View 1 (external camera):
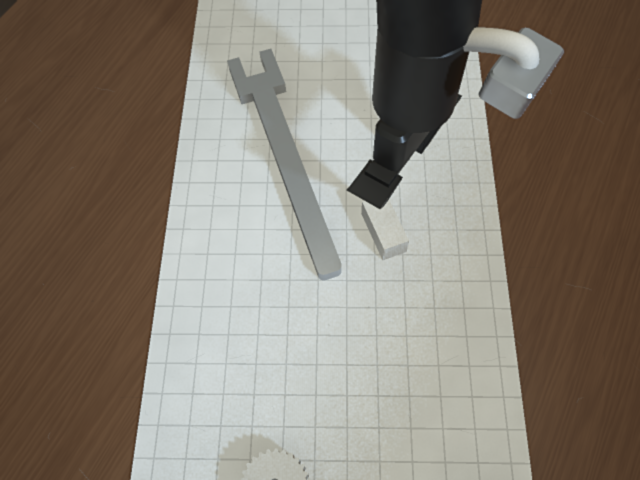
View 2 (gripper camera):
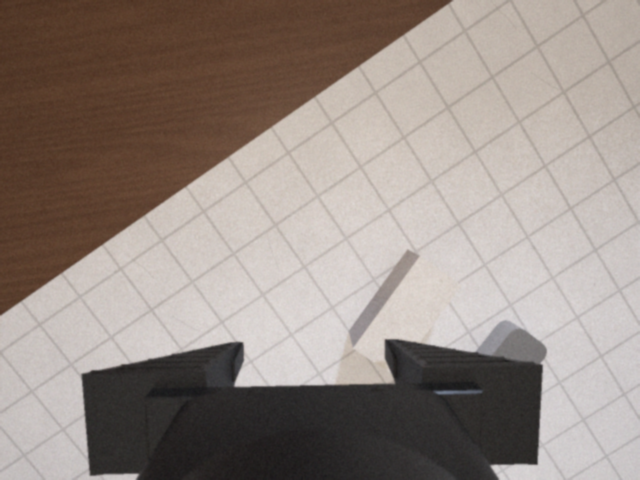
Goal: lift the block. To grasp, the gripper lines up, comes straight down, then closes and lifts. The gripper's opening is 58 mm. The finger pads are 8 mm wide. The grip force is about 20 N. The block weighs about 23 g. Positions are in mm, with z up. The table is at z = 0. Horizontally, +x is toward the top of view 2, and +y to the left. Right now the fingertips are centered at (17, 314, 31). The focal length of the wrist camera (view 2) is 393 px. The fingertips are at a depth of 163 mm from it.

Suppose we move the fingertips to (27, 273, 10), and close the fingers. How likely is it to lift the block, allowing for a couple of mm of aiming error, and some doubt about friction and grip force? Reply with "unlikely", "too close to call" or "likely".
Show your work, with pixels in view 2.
Open fingertips: (338, 311) and (461, 309)
Their height above the table: 10 mm
Way in: clear.
The fingers overlap it by 12 mm from their tips.
Width at the pads: 35 mm
Once gripped, the pads press on it about 10° from head-on.
Weight: about 23 g
Center of mass: (401, 309), 1 mm horizontally from the middle of where it's gripped
The pads can hold that.
Answer: likely

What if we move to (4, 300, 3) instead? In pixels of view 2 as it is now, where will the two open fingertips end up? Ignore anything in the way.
(282, 352) and (400, 350)
